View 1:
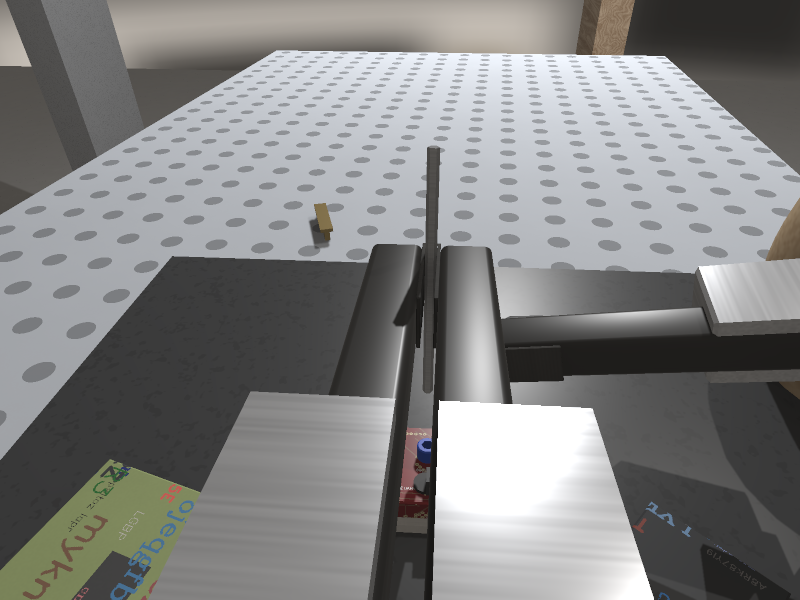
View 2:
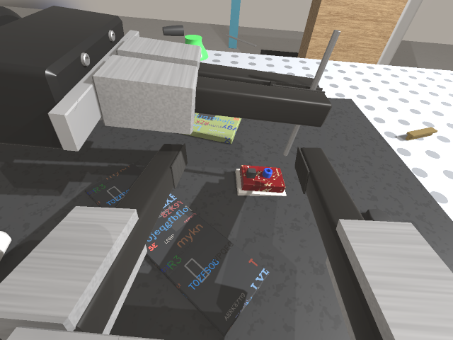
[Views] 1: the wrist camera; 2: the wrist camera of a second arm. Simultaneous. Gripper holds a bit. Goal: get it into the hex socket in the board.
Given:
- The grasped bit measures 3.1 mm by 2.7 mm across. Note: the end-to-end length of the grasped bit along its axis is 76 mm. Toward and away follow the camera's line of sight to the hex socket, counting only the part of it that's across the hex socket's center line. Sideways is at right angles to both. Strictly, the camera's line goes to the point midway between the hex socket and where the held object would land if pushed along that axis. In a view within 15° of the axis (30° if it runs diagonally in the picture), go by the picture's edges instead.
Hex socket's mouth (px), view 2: [268, 170]
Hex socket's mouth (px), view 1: [427, 444]

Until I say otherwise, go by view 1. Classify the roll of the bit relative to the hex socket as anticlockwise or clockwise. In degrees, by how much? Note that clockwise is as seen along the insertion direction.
Can't tell exactly from this view: probably between 20 degrees clockwise and 11 degrees anticlockwise. I'd look again from closer, or from another side.
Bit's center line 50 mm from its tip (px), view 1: [431, 244]
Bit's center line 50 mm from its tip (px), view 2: [314, 84]

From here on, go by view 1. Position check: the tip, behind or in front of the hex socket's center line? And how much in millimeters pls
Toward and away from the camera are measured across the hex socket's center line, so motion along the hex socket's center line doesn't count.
Behind, 7.6 mm

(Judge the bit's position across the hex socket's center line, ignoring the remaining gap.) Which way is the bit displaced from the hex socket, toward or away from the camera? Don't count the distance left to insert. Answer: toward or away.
away
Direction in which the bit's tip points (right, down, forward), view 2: [-0.15, 0.71, 0.69]
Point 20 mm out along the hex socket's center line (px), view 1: [428, 396]
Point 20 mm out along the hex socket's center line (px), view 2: [276, 149]
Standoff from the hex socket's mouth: 15.5 mm

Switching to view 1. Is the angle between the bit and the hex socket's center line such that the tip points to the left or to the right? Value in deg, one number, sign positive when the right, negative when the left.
0
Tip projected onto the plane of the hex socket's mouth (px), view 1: [426, 427]
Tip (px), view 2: [285, 154]
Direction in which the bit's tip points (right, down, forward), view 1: [0.01, 0.86, 0.52]
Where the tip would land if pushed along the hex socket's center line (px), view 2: [278, 170]
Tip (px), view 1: [427, 390]
